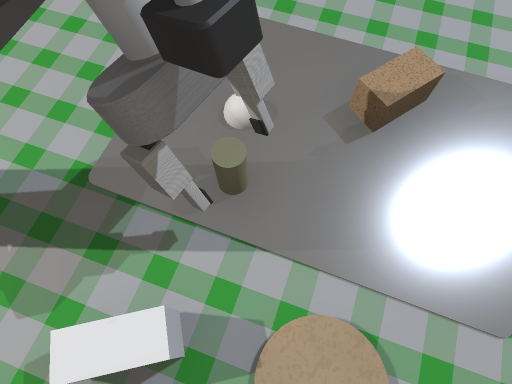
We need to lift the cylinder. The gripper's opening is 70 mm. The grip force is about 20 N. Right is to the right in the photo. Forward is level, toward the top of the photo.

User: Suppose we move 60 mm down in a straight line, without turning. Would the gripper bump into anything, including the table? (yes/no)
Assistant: yes
